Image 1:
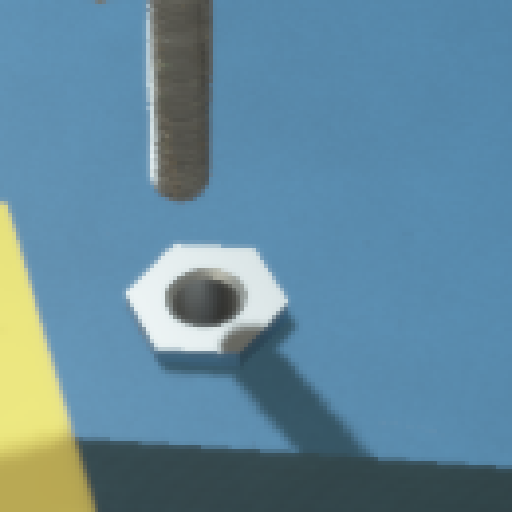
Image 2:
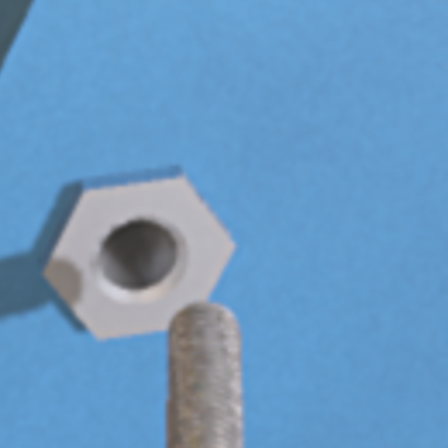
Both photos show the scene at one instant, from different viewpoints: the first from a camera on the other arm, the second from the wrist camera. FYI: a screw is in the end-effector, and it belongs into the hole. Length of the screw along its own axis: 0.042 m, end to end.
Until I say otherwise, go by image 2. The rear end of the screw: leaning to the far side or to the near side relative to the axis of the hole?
Near side
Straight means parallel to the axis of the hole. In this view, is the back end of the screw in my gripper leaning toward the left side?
Yes
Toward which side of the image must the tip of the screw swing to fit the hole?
Left
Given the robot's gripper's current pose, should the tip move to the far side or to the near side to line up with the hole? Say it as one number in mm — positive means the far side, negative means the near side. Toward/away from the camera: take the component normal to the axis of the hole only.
0.1
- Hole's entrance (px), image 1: (206, 297)
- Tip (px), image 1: (179, 179)
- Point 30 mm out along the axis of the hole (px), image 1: (190, 78)
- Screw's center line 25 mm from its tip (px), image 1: (180, 17)
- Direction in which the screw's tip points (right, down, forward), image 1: [0.04, 0.52, 0.85]
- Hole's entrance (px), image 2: (139, 259)
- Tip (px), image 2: (204, 330)
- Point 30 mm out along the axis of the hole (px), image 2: (206, 442)
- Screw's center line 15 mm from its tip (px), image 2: (204, 426)
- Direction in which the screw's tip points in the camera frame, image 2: [0.00, -0.49, 0.87]
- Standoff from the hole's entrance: 14.8 mm
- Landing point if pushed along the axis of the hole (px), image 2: (171, 246)
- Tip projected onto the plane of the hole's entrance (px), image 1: (187, 282)
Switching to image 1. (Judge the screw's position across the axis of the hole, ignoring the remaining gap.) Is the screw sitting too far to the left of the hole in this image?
Yes
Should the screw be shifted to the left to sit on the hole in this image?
No
